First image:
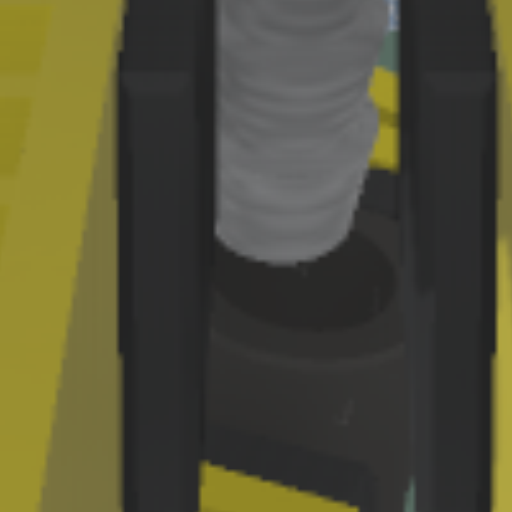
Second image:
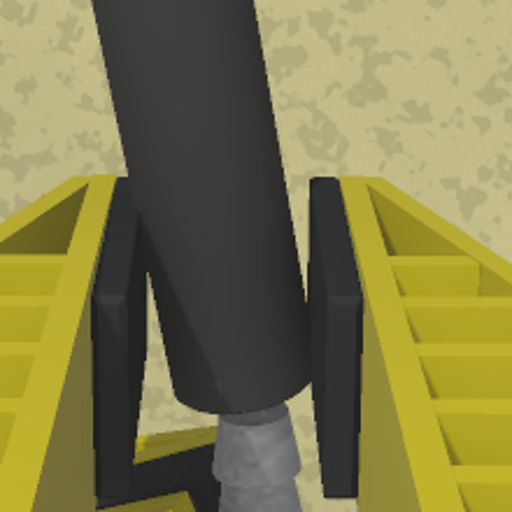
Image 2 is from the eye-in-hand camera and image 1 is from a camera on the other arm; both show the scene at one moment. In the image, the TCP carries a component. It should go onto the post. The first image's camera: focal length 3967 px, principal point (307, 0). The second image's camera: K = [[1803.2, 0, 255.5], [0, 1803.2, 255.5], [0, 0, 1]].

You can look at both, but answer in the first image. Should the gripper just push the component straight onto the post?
Not yet. Tilt the component's back end 4° to the right and 5° away from the viewer, pivoting on its leading end. Shift the component 1.0 mm to the left and 0.8 mm away from the viewer. Then push it straight on.
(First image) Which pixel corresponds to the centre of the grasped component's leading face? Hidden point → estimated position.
(301, 270)
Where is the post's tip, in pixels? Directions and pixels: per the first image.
(279, 215)
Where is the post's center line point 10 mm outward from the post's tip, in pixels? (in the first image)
(265, 400)
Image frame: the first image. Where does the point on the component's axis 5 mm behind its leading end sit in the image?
(284, 370)
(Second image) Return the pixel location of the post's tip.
(253, 410)
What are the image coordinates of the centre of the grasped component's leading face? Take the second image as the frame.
(245, 380)
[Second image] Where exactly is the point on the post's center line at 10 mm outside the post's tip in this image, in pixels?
(245, 292)
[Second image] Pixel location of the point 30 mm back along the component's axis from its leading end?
(175, 15)
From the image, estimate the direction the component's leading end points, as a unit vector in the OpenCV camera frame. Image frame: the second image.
[0.17, 0.91, 0.39]
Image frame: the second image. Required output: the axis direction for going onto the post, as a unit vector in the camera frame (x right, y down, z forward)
[0.06, 0.94, 0.35]
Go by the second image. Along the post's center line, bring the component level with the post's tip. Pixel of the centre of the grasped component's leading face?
(247, 404)
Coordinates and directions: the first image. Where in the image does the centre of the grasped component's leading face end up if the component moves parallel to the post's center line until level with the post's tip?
(304, 230)
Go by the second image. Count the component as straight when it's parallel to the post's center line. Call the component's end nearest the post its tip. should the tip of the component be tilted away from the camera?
no
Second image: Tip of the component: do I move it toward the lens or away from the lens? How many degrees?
Toward the lens, 3°
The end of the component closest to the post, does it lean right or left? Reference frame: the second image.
It leans right.
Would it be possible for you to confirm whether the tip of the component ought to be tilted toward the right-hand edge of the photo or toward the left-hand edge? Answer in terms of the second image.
It ought to be tilted toward the left-hand edge.
